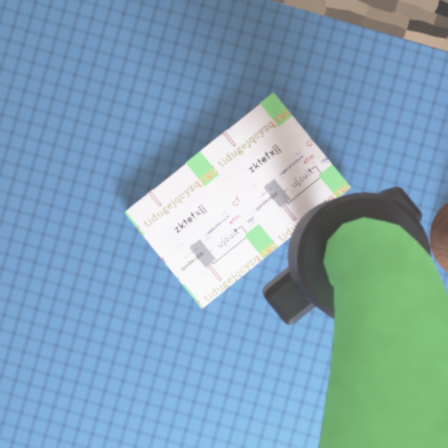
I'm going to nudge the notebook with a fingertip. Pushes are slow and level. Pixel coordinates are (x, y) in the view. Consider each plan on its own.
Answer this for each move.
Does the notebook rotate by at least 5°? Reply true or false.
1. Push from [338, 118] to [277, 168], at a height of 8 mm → false
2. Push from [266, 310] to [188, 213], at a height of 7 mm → true
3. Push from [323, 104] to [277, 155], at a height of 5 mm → false
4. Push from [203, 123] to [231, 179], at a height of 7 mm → false
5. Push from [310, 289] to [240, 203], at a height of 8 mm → false
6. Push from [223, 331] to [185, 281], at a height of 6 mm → true
